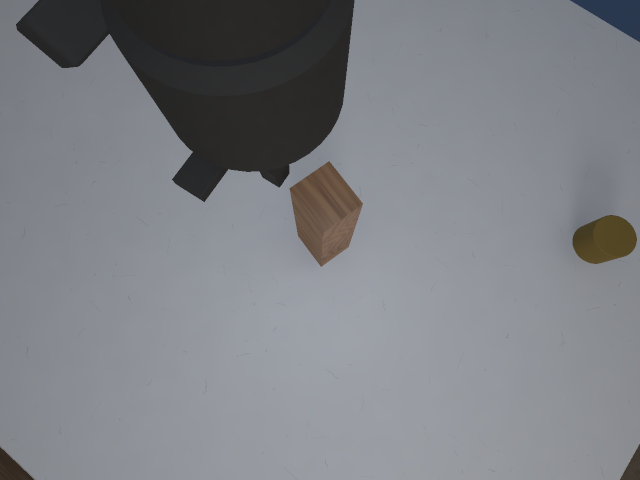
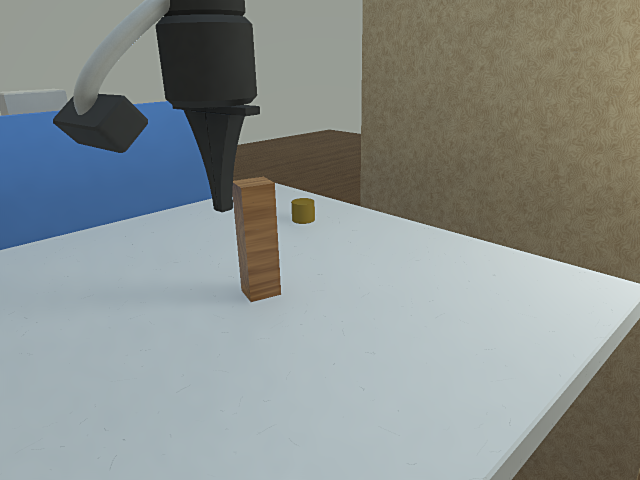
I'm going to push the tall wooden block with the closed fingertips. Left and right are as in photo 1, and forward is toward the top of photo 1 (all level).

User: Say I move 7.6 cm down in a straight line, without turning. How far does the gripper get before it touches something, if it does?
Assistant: About 6.8 cm
